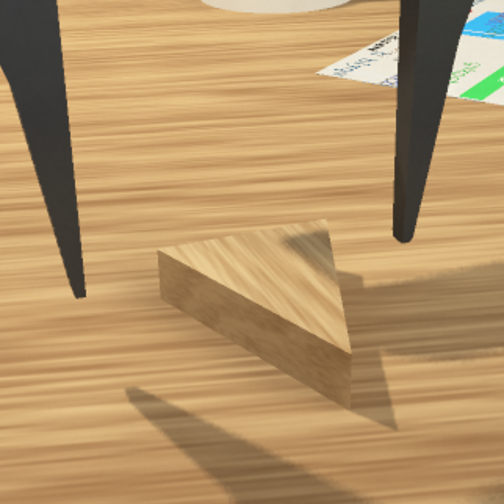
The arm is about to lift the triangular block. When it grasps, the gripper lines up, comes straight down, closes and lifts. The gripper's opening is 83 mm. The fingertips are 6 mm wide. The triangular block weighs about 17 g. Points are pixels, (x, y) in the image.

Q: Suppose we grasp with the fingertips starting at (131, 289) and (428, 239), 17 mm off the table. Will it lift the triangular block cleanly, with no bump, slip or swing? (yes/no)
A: no
